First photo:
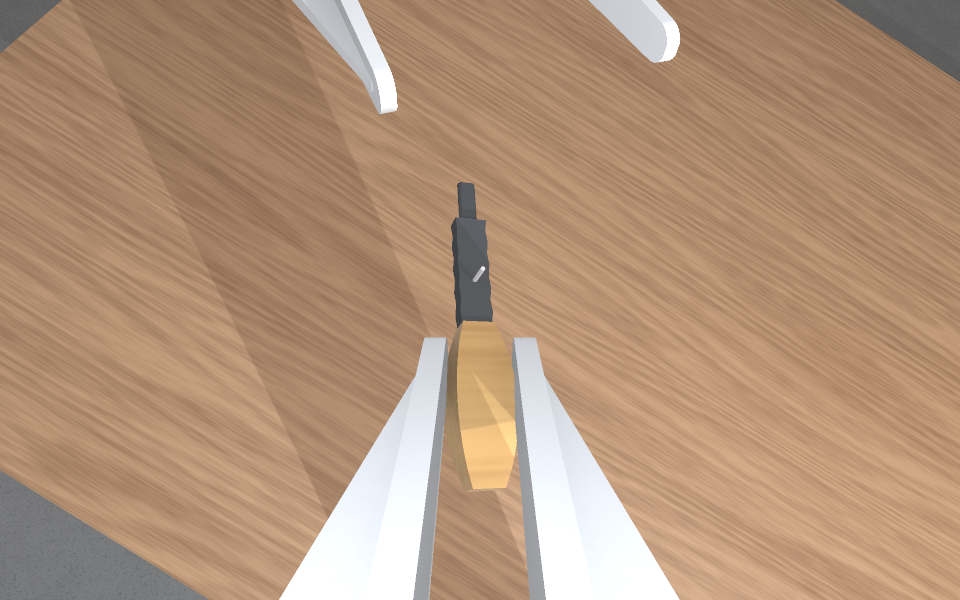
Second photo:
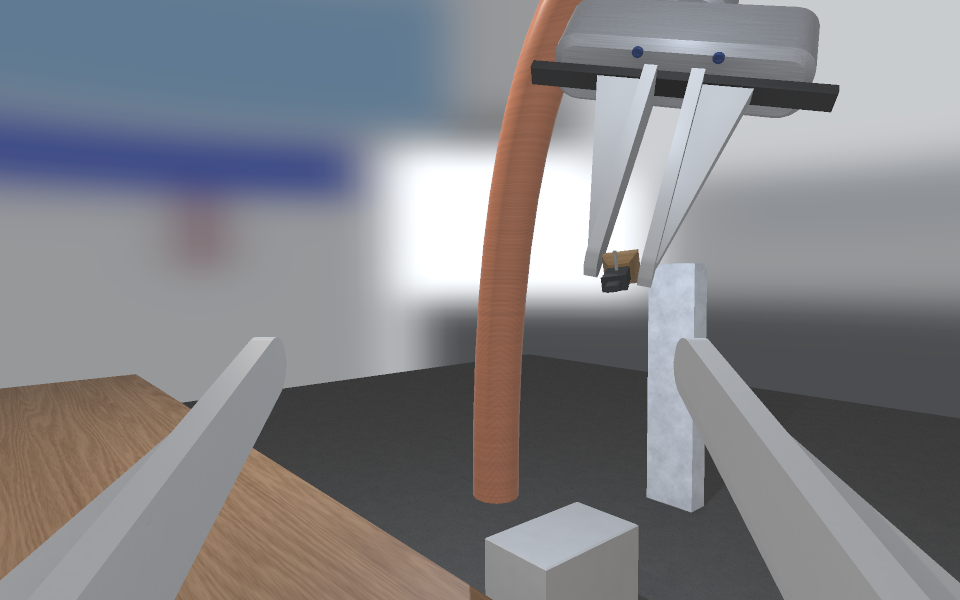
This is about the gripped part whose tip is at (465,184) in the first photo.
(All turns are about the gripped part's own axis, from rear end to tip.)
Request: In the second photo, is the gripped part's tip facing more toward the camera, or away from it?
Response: Toward

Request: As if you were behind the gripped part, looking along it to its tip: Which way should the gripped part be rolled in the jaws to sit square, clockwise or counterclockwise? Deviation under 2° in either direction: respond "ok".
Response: Counterclockwise

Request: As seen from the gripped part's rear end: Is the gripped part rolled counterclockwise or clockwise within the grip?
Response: Clockwise

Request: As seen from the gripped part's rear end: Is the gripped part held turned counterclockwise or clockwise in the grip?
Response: Clockwise

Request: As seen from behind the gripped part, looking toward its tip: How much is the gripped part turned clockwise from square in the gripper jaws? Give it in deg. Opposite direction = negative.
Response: 17
